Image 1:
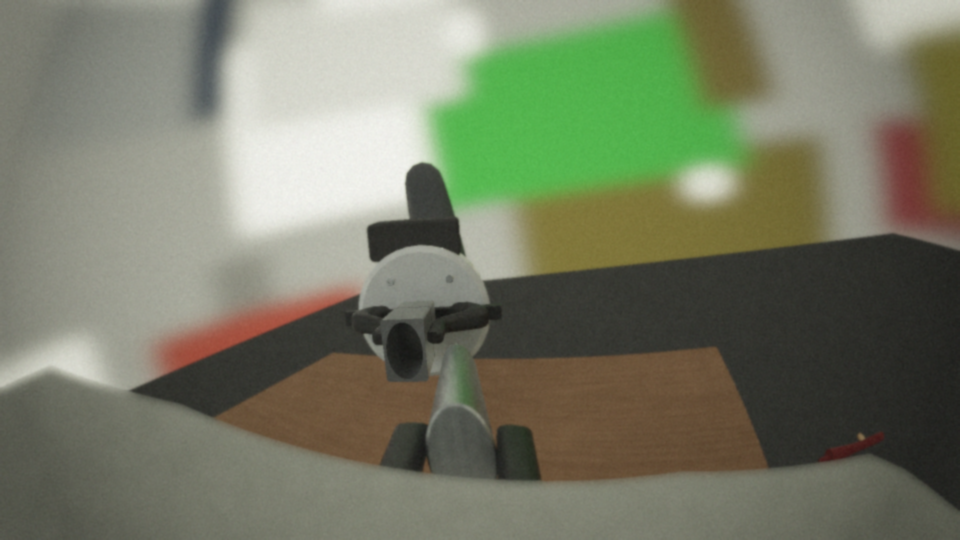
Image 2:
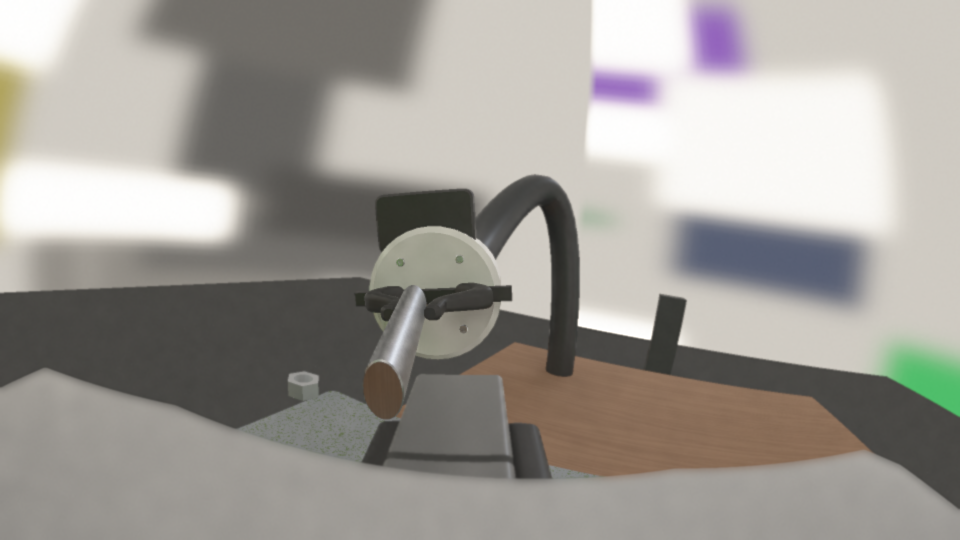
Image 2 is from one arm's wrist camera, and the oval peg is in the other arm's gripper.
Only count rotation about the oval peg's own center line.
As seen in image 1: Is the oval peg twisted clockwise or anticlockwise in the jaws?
Anticlockwise
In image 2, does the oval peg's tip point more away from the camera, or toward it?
Toward
